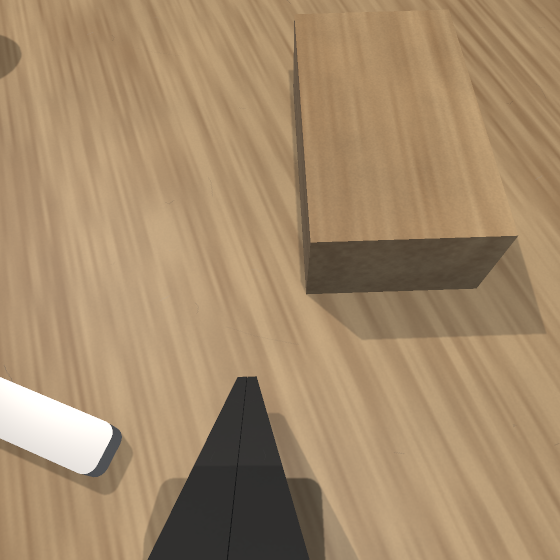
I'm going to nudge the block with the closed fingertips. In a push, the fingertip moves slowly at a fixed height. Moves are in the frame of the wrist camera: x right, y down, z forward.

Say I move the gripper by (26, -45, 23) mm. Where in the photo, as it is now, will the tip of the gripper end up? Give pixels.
(327, 247)

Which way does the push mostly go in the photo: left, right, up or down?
up

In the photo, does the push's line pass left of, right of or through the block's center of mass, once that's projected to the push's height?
Through it

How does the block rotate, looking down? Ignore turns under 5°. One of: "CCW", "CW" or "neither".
neither

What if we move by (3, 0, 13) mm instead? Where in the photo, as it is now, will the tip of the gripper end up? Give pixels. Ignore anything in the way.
(258, 380)

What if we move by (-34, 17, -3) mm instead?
(135, 447)
